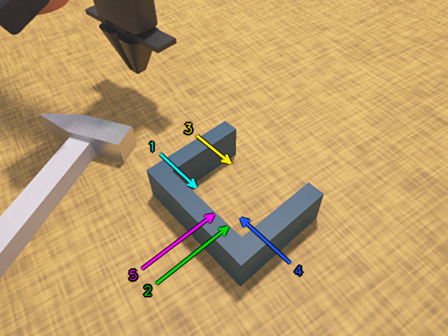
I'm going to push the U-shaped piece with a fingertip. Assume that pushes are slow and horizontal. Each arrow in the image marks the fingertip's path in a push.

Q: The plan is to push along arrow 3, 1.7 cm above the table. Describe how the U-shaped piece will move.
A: It slides, and turns clockwise by about 15° (seen from above).
